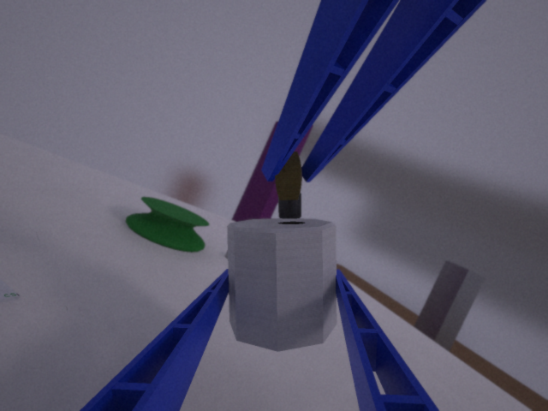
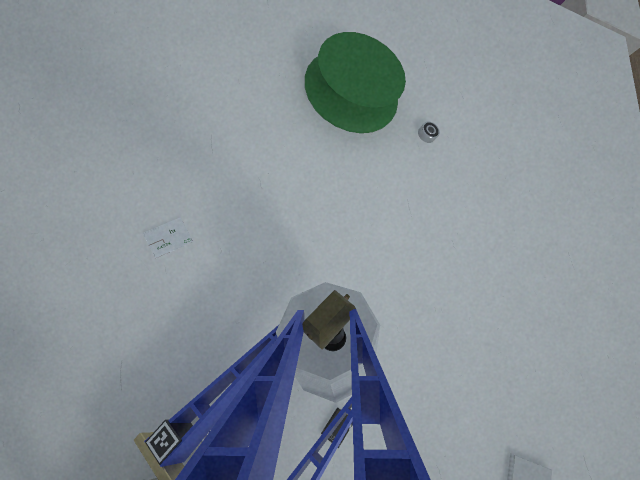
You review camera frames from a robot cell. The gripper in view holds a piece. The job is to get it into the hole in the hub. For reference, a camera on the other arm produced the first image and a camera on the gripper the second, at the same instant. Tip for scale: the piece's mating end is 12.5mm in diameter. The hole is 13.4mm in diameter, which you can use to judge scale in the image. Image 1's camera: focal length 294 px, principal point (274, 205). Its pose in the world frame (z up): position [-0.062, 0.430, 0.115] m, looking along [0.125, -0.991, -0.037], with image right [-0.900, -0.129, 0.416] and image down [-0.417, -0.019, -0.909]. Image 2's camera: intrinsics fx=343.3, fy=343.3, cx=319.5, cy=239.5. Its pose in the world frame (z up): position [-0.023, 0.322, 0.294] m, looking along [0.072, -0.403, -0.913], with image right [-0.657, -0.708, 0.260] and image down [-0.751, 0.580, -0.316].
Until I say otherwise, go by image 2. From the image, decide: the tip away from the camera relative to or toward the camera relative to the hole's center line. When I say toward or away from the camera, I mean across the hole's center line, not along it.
away
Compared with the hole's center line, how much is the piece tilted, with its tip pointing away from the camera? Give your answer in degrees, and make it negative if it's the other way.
2
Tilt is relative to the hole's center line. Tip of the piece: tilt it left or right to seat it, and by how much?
Left by 2°
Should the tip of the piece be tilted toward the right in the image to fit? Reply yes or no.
no
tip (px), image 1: (289, 217)
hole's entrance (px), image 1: (291, 222)
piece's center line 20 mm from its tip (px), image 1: (289, 180)
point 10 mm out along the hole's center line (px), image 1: (291, 204)
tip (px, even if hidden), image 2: (332, 333)
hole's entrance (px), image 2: (332, 337)
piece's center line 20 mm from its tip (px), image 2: (329, 321)
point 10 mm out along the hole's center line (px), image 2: (331, 331)
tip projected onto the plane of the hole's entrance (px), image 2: (333, 334)
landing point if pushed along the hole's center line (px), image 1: (290, 222)
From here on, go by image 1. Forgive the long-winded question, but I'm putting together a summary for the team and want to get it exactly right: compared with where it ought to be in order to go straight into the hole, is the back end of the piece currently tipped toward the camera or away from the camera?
Toward
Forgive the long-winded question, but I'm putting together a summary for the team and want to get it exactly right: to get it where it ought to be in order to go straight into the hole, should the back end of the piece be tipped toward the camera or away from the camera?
Away
